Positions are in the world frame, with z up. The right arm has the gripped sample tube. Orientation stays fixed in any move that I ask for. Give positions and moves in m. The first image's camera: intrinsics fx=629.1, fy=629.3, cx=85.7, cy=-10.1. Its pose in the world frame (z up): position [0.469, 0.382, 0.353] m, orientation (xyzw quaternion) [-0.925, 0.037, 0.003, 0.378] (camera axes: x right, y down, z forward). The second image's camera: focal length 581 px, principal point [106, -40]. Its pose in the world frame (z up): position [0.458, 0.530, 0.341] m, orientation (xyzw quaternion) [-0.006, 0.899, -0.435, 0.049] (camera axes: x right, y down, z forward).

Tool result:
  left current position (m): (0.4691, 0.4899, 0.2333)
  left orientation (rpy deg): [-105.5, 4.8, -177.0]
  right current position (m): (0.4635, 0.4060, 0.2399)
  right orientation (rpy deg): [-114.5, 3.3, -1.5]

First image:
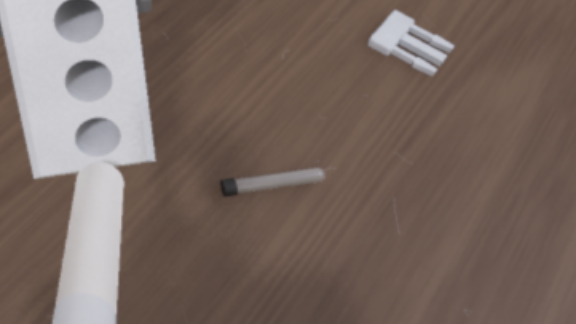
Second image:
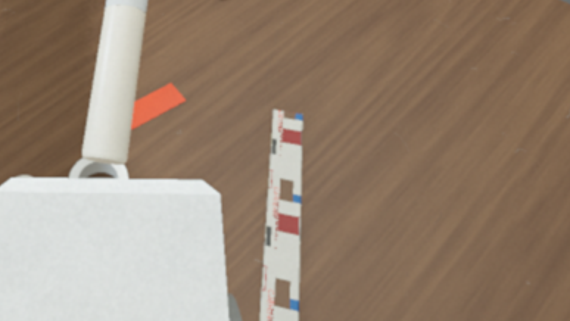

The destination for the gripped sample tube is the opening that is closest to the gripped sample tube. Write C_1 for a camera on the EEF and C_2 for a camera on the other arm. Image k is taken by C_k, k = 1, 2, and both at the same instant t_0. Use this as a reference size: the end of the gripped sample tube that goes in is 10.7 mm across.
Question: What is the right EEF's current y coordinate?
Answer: 0.4060
